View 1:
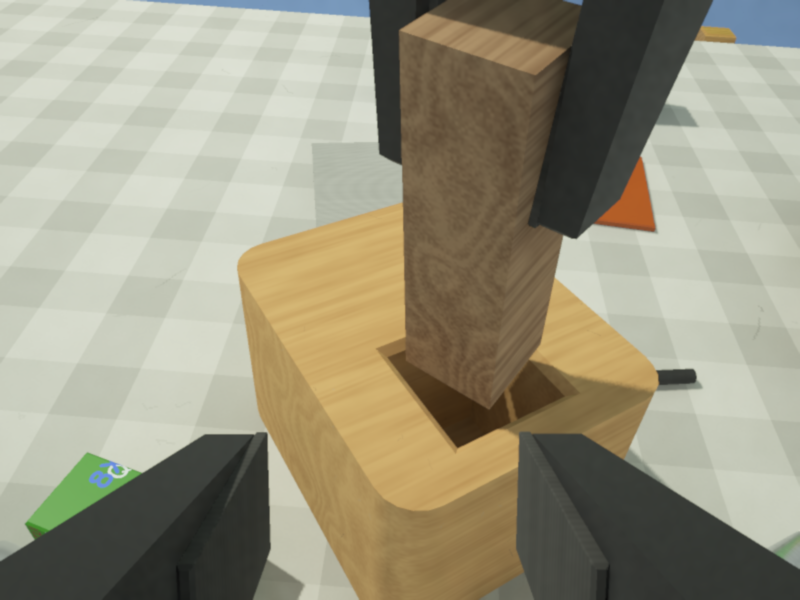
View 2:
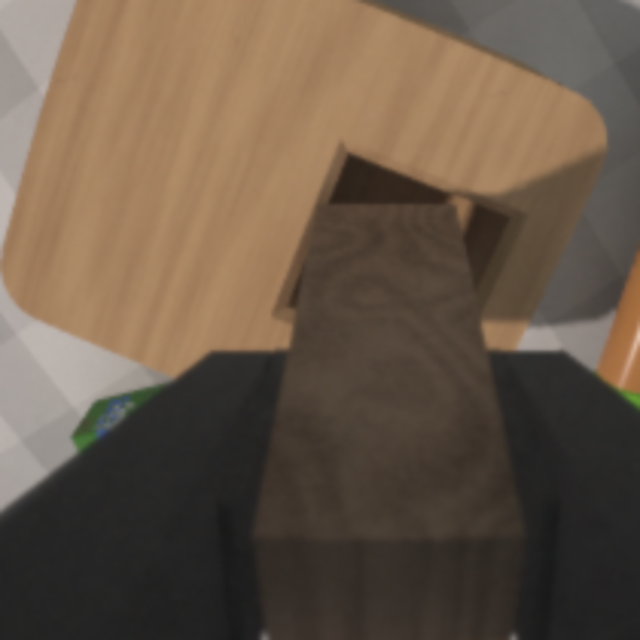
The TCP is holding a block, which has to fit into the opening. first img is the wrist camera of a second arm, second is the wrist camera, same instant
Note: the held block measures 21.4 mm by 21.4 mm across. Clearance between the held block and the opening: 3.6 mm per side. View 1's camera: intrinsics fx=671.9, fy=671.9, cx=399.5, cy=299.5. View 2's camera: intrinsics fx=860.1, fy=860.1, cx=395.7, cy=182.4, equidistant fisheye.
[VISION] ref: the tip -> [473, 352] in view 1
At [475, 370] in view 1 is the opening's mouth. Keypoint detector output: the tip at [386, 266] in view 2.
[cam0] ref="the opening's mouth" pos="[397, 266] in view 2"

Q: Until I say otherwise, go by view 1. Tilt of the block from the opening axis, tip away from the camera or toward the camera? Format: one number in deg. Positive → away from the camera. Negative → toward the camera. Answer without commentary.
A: 6

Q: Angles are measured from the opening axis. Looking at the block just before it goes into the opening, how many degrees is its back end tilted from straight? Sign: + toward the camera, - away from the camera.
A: +6°

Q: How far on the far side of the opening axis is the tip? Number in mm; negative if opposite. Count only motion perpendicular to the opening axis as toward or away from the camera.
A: 1.9

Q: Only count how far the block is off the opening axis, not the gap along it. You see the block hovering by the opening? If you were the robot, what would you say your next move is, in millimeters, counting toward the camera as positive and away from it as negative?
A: +1.9 mm

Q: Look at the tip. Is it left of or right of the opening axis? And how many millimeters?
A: 1.0 mm left

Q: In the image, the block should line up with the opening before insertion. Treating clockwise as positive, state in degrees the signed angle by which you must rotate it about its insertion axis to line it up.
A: +22°

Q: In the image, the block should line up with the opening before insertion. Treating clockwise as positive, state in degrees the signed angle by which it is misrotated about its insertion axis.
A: -22°

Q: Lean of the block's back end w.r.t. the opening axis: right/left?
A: Left

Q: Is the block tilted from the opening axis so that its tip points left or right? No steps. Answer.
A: Right
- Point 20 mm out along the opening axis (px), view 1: [487, 303]
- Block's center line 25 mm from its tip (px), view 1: [481, 271]
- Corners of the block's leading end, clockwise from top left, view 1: [460, 302], [540, 344], [489, 409], [405, 360]
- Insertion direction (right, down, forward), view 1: [-0.05, 0.74, 0.67]
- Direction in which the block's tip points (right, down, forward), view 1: [0.02, 0.68, 0.73]
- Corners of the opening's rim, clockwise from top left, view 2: [347, 154], [512, 220], [442, 369], [285, 310]
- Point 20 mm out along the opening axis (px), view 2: [398, 311]
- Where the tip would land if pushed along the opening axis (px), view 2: [386, 259]
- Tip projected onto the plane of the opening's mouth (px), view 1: [471, 363]

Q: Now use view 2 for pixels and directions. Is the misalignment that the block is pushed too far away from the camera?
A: No

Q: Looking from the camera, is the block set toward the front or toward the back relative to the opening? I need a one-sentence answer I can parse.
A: It is set toward the front.
